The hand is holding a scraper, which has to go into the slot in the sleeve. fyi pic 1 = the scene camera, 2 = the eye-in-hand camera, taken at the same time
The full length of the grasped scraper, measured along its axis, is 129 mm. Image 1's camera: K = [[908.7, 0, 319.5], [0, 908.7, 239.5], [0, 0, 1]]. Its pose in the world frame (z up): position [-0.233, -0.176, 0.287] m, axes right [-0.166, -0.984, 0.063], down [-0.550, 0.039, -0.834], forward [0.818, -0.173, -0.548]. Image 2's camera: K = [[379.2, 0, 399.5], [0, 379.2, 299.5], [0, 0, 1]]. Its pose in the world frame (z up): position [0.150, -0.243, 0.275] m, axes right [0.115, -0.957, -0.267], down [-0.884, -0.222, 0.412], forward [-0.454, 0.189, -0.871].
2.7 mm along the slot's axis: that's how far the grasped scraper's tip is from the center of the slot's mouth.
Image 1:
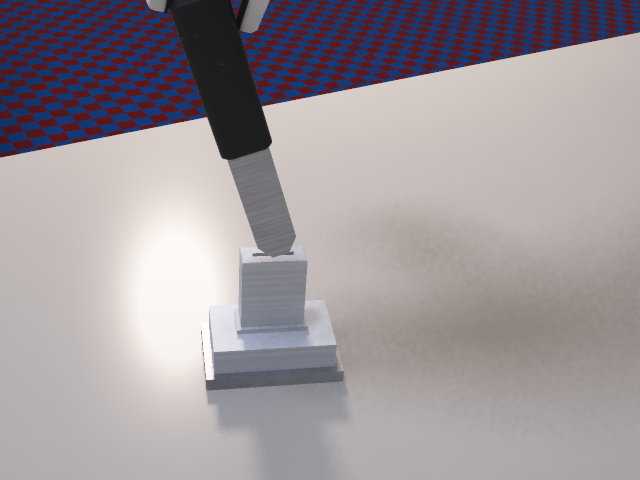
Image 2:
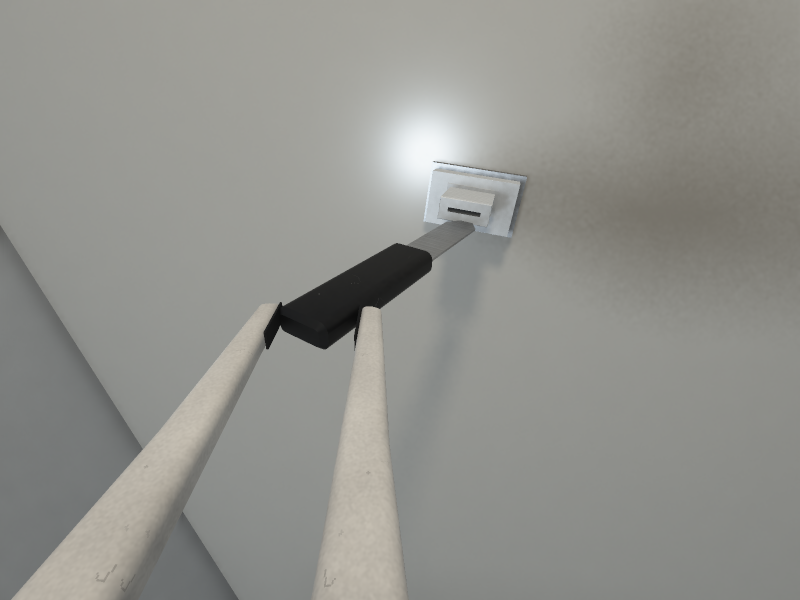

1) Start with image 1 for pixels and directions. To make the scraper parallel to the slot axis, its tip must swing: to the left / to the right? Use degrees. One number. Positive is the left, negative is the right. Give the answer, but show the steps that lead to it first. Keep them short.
Tip at (280, 254)
50 mm back along its center line: (252, 166)
If it were straight, that would be at (285, 154)
The difference has a component of 32.8 px to the left
At about 2.45 px/mm, that's 32.8 / 2.45 = 13.4 mm
Its back end leans asin(13.4 / 50) = 16° that way, so its tip points to the right
Final answer: 16
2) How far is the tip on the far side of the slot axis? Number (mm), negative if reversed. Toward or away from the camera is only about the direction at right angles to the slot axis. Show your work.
Image 1: tip at (280, 254), slot at (273, 254)
Image 2: tip at (466, 222), slot at (463, 212)
Let g be the gap along the axis, d the offset away from image 1's camera, and s the offset to the right in image 1
s ≈ 3.4 mm
In image 1 it looks -0.2 mm out along the axis: 0.83 g + 0.56 d = -0.2
In image 2 it looks 4.2 mm out along the axis: 0.23 g - 0.96 d - 0.17 s = 4.2
Solving: g = 2.7 mm, d = -4.3 mm
Final answer: -4.3
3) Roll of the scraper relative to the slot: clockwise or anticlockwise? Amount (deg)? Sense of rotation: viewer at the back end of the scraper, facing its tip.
anticlockwise, 3 degrees
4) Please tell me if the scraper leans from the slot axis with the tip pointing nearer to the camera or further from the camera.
further
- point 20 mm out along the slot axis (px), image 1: (275, 216)
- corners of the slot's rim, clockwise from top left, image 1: (252, 253), (293, 251), (294, 254), (252, 256)
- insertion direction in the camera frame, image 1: [-0.06, 0.83, 0.55]
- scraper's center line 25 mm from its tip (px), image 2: (446, 235)
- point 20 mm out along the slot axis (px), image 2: (459, 220)
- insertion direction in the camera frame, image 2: [0.27, -0.41, 0.87]
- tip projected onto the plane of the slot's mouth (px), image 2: (466, 221)
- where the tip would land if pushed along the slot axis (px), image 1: (280, 259)
